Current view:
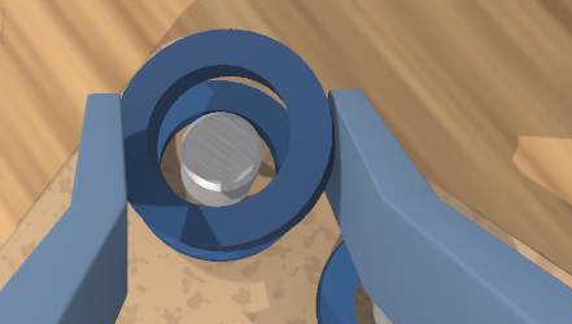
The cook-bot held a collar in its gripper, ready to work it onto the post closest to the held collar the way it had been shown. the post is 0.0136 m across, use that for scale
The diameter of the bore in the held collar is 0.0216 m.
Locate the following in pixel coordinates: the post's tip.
[221, 150]

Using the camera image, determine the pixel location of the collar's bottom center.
[224, 143]

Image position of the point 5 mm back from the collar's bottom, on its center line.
[217, 135]

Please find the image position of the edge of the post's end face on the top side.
[220, 116]

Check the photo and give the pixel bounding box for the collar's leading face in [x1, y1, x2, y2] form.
[122, 42, 336, 252]

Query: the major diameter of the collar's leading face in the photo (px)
217 px

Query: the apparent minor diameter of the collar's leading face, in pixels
205 px

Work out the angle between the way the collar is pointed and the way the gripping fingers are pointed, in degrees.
51.5°

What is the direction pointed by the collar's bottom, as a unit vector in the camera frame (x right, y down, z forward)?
[0.35, 0.28, 0.89]

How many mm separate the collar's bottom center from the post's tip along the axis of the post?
Hard to tell when looking along the axis: probably 7 to 22 mm. A look from the side would settle it.

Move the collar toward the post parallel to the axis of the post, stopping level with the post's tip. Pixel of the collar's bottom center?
[221, 158]

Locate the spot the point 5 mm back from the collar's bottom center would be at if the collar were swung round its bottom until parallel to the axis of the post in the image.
[226, 135]

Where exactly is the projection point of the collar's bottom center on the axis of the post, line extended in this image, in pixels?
[224, 134]

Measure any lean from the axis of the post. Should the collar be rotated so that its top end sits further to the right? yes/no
yes

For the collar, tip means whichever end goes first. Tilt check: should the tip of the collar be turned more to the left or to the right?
left

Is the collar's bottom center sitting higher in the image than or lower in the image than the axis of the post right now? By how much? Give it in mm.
Lower, 1.4 mm

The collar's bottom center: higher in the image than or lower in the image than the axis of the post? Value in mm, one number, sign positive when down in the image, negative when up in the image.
1.4
